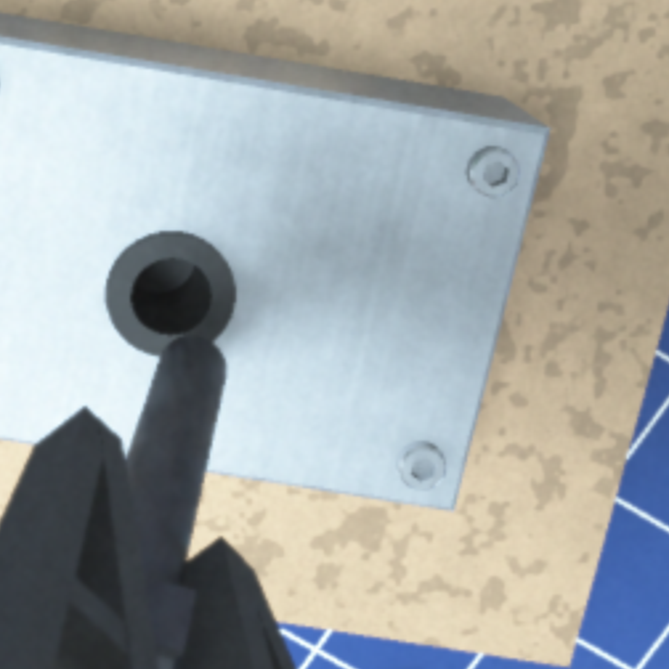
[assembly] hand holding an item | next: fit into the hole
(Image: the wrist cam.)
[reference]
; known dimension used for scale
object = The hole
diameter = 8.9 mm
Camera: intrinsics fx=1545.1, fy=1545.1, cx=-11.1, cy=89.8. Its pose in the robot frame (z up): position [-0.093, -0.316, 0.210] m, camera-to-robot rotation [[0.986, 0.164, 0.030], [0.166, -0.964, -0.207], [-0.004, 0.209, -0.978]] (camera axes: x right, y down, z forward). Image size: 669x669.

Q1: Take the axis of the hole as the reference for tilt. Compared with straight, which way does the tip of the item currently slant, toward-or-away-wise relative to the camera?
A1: Away from the camera

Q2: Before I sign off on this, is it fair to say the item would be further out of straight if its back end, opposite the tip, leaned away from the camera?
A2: No

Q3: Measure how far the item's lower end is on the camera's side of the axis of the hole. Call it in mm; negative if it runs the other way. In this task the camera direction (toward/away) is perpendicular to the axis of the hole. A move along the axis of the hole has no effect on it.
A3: -5

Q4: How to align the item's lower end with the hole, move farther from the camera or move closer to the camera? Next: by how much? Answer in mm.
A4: closer, 5 mm

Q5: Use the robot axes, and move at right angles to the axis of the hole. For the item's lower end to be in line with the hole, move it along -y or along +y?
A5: +y

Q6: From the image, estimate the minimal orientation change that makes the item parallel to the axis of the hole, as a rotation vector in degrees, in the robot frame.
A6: [-1, 13, 0]

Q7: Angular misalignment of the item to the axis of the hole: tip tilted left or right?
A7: right

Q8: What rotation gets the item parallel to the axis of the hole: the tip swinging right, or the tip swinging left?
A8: left

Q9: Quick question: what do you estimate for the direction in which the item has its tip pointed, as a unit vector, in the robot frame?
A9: [0.22, 0.02, -0.98]
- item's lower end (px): (192, 368)
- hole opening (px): (171, 296)
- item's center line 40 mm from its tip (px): (142, 548)
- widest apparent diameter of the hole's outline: 82 px
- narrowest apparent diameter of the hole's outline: 76 px
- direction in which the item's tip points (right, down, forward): [0.23, -0.19, 0.96]
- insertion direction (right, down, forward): [0.00, -0.21, 0.98]
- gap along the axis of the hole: 9 mm
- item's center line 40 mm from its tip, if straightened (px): (255, 562)
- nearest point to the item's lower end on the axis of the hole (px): (180, 324)
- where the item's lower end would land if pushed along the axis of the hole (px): (182, 338)
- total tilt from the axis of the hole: 13 deg
